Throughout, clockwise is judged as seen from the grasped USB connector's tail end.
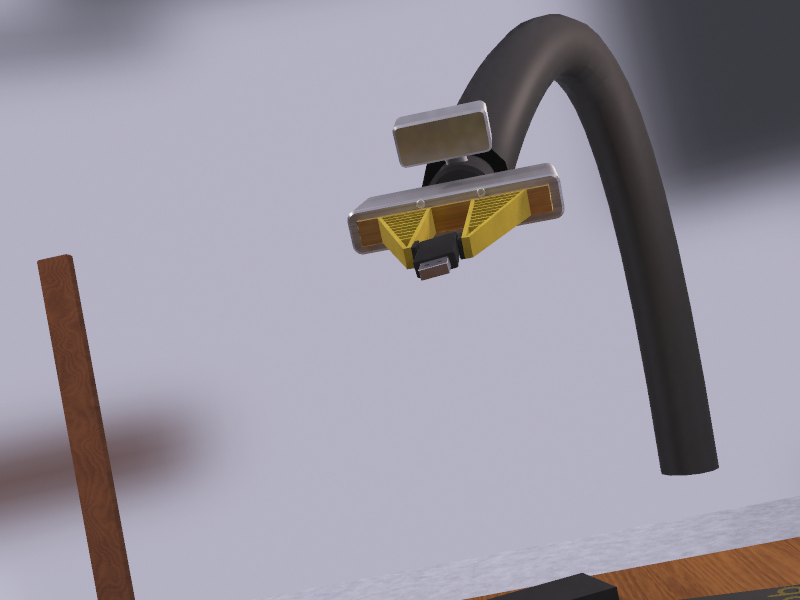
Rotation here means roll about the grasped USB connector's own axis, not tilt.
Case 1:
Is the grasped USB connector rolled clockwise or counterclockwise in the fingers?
clockwise
